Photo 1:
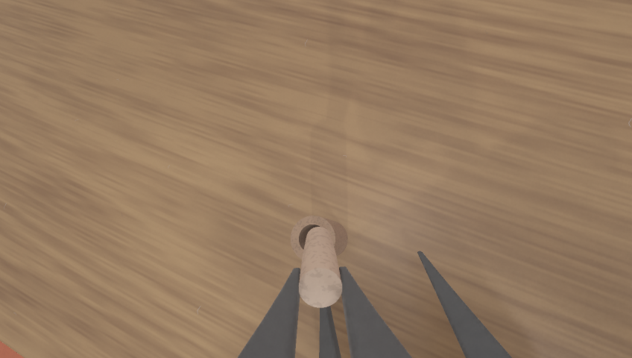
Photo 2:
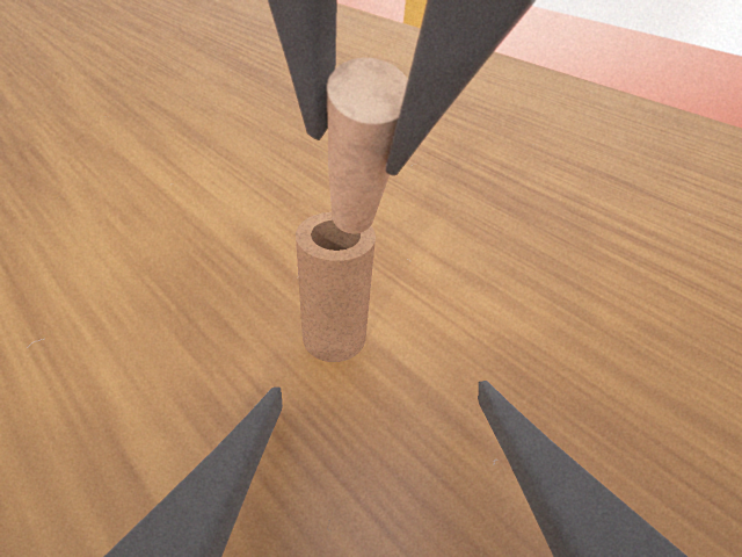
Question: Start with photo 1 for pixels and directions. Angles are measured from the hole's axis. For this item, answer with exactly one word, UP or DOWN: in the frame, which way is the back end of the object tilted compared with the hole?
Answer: DOWN

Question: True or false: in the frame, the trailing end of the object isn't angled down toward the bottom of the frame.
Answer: False

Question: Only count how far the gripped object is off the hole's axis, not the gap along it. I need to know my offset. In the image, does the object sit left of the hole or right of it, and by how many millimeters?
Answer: Right of it, 5.0 mm

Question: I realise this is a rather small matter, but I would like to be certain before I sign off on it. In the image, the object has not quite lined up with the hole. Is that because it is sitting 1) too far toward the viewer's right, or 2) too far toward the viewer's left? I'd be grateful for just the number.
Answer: 1

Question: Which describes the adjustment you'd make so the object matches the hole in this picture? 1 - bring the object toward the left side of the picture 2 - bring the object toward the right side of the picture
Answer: 1

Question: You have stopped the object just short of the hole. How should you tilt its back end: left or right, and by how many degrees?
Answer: Left, 12°
